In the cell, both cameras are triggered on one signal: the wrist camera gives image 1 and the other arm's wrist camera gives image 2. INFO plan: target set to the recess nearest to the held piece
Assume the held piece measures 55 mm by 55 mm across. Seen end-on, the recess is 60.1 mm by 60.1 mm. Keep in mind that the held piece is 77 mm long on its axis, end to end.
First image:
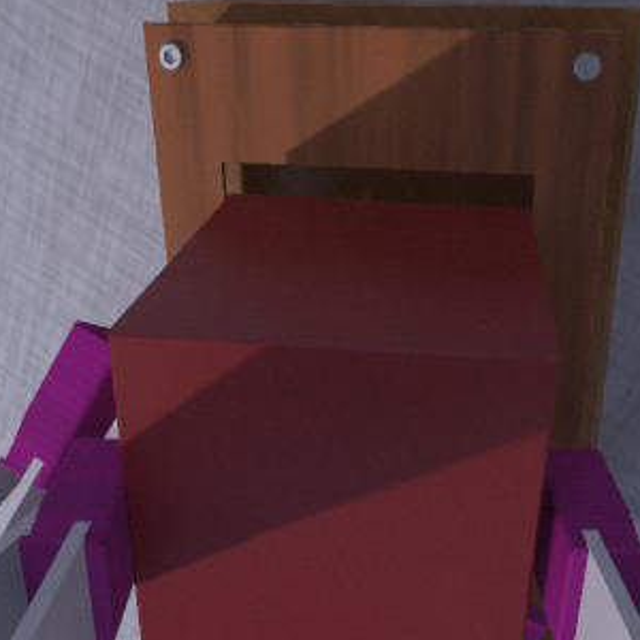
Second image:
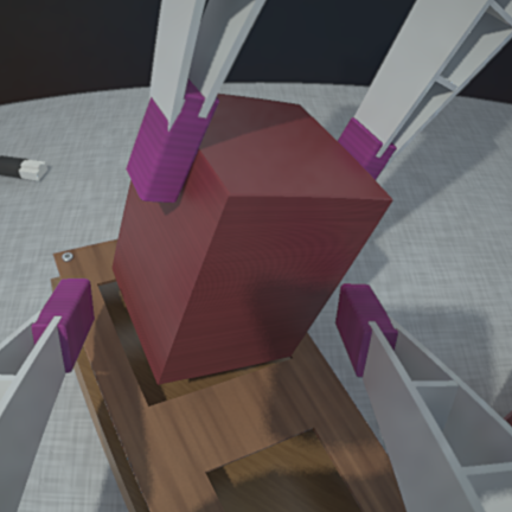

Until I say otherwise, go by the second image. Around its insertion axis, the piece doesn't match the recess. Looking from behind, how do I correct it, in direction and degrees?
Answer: Counter-clockwise by 1.9°
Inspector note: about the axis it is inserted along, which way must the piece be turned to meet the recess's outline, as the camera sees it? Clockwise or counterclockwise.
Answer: counterclockwise
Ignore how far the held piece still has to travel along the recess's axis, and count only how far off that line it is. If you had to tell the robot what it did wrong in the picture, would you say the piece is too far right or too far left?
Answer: I'd say it's too far right.
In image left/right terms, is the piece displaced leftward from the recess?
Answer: No
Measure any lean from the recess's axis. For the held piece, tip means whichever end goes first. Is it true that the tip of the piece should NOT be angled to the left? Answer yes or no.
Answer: yes
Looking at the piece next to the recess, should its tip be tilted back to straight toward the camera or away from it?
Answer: Its tip should be tilted back away from the camera.
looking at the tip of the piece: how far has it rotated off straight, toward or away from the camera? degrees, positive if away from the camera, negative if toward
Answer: -4.0°
